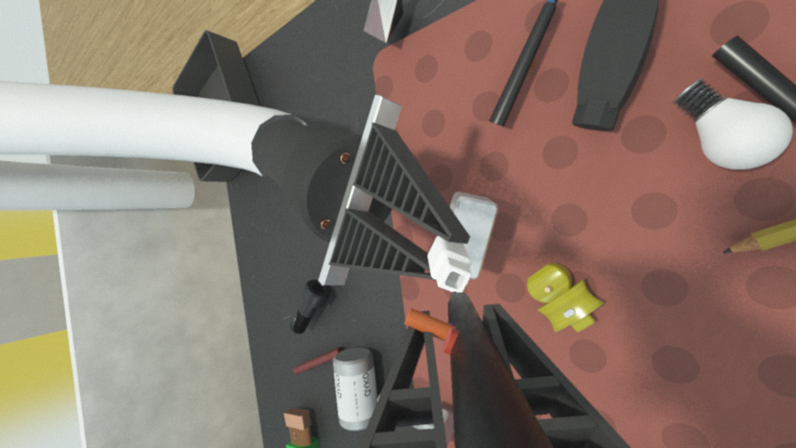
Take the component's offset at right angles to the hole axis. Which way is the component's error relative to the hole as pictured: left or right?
Left
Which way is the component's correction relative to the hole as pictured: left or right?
Right
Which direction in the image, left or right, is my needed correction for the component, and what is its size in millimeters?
Right, 1 mm
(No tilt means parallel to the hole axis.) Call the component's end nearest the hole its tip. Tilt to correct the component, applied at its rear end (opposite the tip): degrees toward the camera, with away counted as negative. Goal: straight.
-20.1°
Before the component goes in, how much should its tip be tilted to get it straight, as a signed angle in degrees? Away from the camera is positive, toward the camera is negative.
-20.1°
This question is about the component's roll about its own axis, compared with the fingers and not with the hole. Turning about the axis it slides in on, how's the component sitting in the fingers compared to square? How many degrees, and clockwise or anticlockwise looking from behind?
27.8 degrees clockwise
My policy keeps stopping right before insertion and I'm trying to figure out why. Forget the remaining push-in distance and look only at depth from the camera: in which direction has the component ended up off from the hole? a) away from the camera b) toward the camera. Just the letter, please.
a
